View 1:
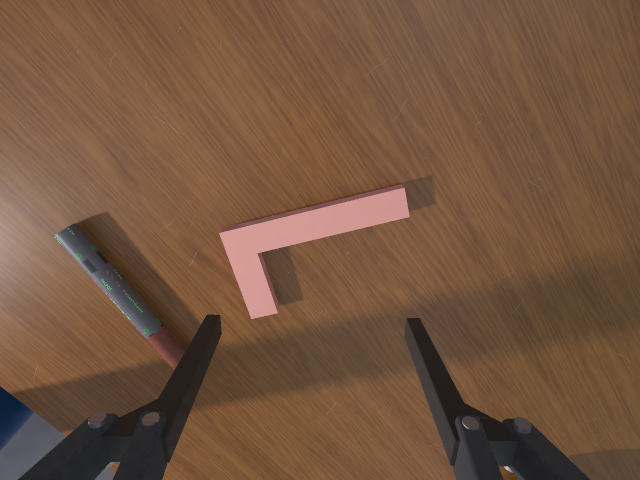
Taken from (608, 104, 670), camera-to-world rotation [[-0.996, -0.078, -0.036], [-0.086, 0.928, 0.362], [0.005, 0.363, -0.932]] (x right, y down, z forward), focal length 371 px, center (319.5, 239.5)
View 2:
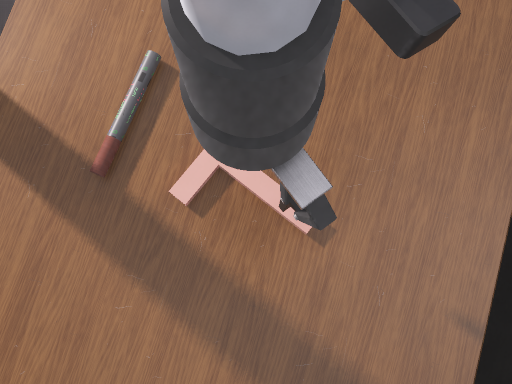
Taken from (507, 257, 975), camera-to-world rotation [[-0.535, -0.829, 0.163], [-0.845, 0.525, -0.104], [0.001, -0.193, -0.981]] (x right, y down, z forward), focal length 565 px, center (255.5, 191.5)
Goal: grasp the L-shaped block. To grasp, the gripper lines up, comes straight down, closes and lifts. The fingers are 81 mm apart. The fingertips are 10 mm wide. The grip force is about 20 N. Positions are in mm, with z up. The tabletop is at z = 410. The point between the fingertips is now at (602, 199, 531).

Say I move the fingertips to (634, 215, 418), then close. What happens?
It's held firmly, and lifts cleanly.

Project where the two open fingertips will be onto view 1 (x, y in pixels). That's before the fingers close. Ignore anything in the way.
(214, 252) and (324, 254)

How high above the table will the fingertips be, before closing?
8 mm

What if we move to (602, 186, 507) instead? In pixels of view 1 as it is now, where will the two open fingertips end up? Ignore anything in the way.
(232, 275) and (398, 278)

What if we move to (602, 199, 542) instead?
(214, 339) and (410, 343)

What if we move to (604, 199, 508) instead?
(227, 298) and (389, 301)

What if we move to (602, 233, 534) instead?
(220, 390) and (394, 392)

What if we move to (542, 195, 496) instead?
(351, 288) and (503, 291)

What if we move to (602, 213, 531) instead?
(221, 350) and (400, 353)
